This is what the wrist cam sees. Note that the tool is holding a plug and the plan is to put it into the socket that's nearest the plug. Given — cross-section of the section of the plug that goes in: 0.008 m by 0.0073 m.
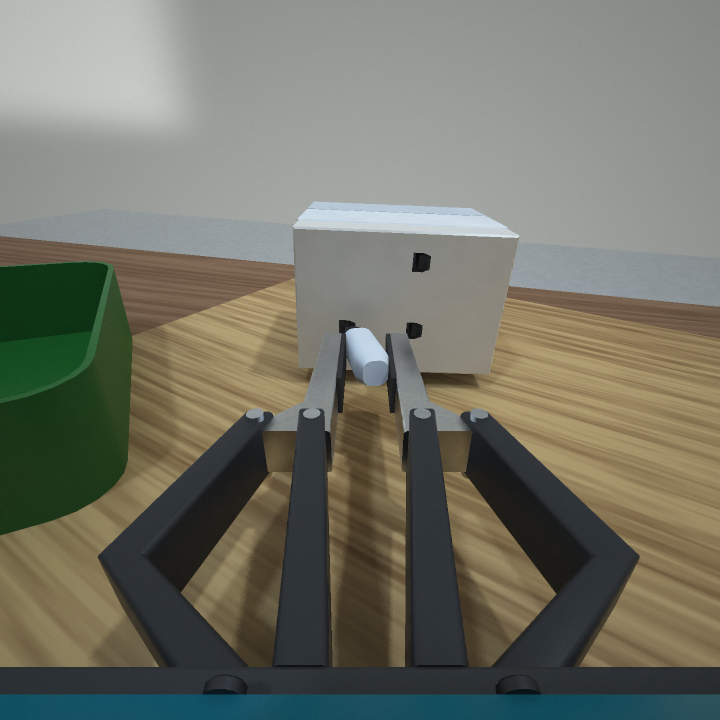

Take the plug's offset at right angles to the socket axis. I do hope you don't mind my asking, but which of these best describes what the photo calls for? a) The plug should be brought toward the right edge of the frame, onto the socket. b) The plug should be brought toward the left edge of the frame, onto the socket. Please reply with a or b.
b
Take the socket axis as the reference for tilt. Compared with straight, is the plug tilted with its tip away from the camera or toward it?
It's tilted with its tip away from the camera.
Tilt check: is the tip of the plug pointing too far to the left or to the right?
left
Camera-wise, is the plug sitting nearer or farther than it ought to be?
nearer
